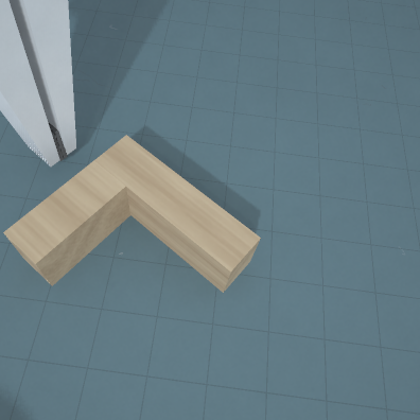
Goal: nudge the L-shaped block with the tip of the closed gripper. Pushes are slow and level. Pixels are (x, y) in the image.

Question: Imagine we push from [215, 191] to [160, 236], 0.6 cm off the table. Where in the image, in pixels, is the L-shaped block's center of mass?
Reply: [136, 216]

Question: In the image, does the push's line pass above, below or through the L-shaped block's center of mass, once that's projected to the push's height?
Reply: Below it

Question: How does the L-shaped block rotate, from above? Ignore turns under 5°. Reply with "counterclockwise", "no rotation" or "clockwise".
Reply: clockwise
